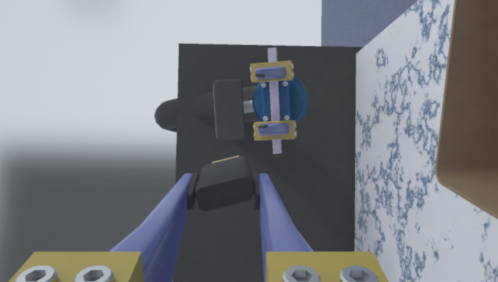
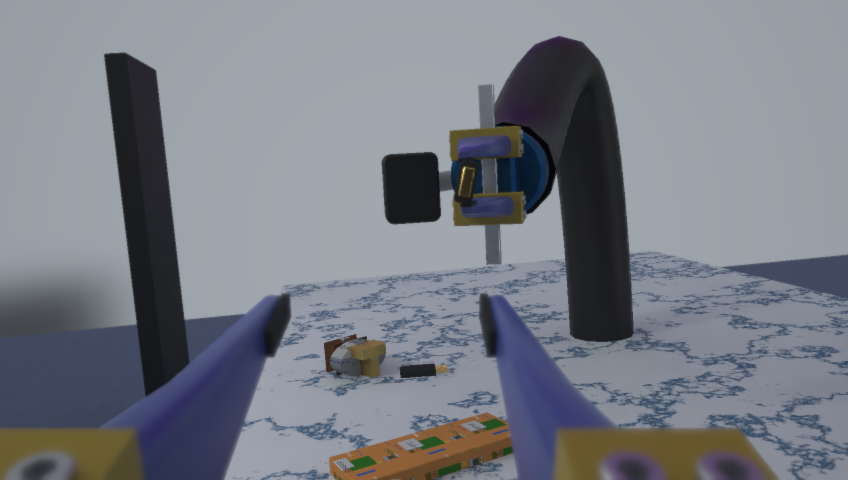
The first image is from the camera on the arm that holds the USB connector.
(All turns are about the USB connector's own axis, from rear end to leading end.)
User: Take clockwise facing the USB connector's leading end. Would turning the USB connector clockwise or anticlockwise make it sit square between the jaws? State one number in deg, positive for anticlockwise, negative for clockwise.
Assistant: +14

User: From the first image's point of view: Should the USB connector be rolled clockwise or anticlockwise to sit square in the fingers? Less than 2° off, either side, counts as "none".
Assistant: Clockwise

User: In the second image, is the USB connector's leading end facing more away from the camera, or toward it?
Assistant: Toward
